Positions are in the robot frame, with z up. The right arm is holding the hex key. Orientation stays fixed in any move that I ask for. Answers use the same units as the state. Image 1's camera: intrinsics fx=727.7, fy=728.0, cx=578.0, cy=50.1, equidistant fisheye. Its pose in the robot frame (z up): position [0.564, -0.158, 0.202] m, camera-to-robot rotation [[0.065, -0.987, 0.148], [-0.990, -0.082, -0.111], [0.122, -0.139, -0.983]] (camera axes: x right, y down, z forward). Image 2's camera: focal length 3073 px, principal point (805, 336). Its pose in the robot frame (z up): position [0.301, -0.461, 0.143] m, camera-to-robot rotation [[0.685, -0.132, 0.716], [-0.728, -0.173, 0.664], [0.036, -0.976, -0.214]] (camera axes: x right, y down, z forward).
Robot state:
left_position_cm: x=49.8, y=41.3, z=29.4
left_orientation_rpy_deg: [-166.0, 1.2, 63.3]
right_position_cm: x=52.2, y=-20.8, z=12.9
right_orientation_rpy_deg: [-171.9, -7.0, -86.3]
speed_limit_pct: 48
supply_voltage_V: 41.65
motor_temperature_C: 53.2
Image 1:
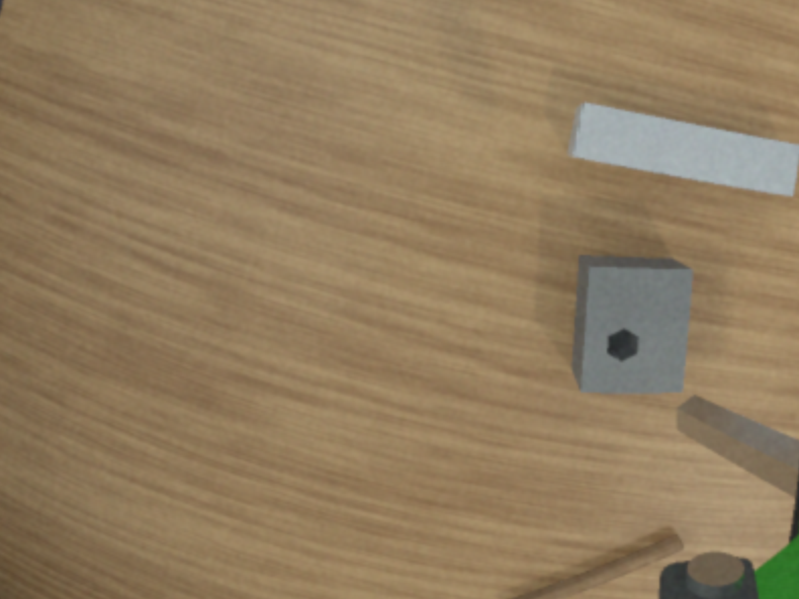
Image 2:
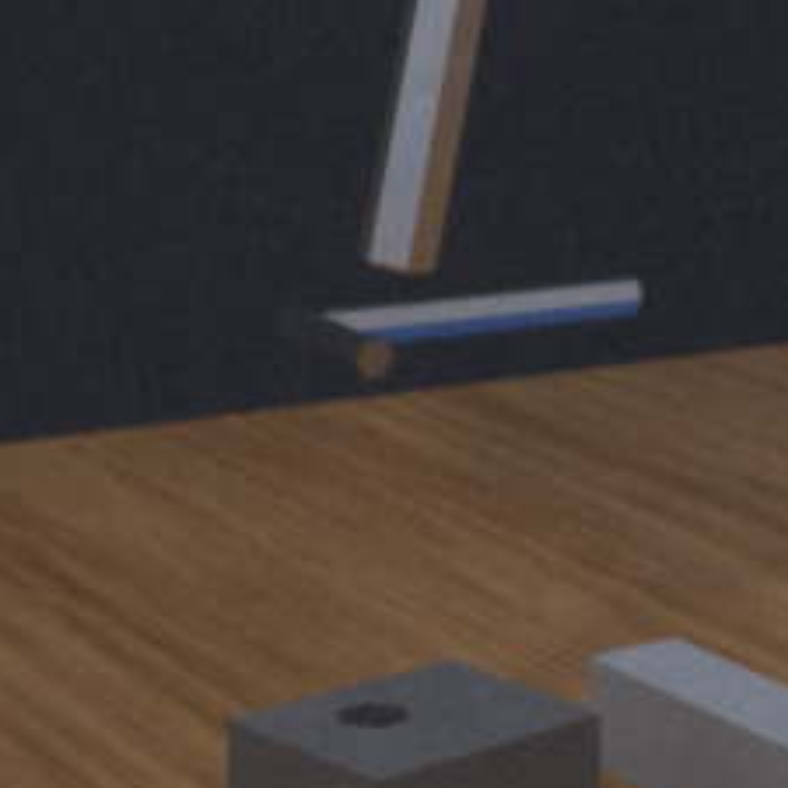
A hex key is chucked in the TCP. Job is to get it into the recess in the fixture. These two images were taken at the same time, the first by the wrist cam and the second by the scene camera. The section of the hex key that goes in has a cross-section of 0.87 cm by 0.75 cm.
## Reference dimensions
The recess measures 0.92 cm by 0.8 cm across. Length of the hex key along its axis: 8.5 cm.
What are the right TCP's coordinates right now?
x=52.2, y=-20.8, z=12.9

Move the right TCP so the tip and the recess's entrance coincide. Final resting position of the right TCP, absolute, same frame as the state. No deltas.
x=52.2, y=-20.4, z=7.5
